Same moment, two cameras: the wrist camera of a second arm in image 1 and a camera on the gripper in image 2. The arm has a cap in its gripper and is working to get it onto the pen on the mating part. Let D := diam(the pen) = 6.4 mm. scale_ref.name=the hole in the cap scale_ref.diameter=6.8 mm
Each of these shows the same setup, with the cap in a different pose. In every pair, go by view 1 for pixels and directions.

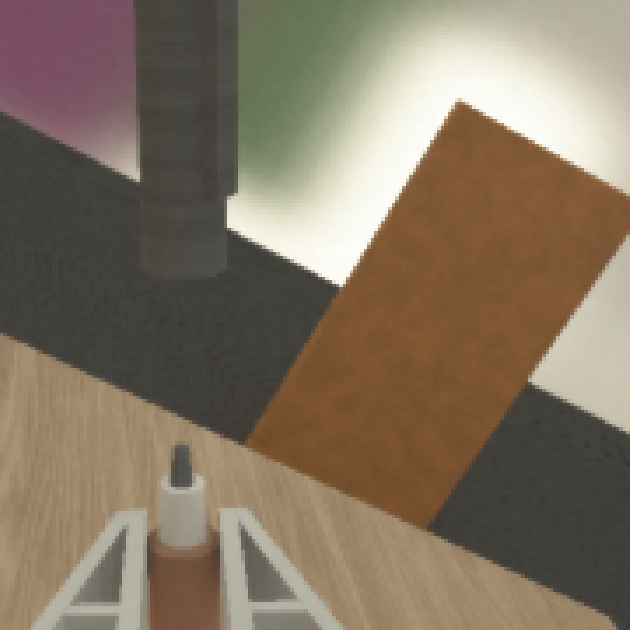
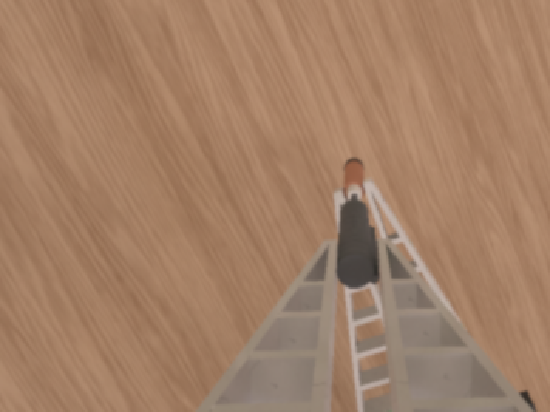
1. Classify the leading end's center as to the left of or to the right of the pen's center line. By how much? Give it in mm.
0.9 mm right

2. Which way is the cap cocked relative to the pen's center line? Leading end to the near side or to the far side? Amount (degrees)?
0°

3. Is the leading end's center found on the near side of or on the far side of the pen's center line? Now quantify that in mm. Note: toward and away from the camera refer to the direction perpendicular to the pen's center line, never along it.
3.1 mm to the far side

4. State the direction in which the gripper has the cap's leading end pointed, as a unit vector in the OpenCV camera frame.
[0.03, 0.93, 0.37]

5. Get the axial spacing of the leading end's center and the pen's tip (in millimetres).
22.7

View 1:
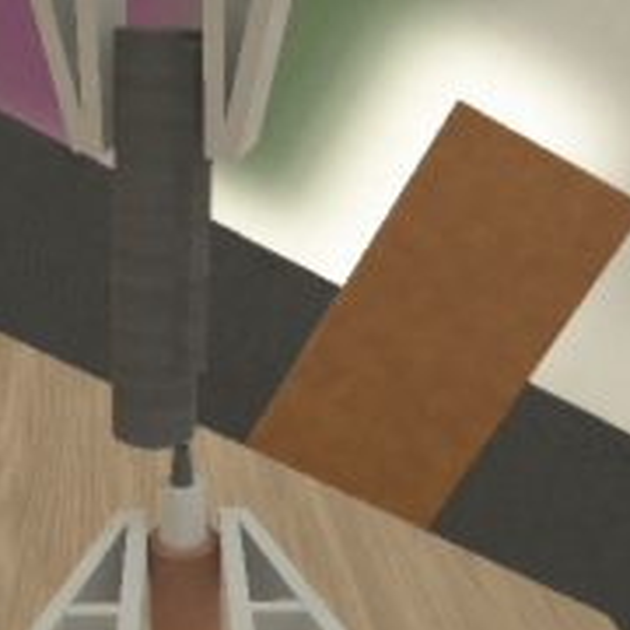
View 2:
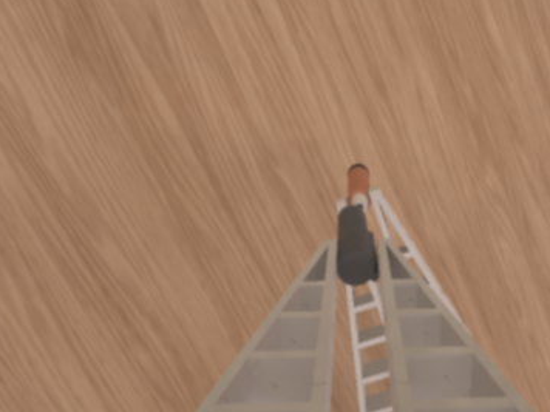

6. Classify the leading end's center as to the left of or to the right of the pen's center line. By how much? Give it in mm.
3.5 mm left

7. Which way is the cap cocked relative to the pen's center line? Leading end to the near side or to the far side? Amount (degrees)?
3° to the near side

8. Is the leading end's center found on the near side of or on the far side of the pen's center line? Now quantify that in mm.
0.6 mm to the near side

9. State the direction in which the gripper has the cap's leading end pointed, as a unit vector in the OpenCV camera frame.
[-0.02, 0.95, 0.32]

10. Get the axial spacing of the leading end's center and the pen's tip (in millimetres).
2.1
